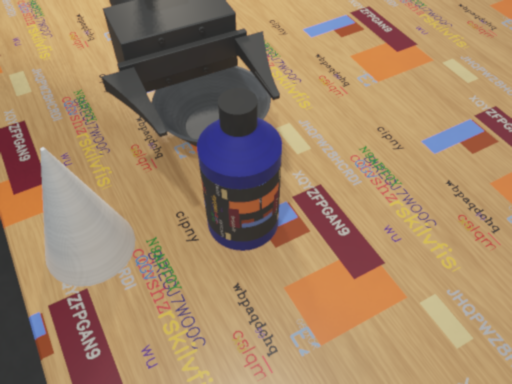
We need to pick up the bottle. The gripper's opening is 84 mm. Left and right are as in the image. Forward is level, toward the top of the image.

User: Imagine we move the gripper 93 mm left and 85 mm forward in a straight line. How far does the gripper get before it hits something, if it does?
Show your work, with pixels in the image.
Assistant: Path of the gripper's tip: (222, 115) to (115, 46)
Height above the table: 129 mm to 129 mm
Nothing is in the way.
Answer: All the way
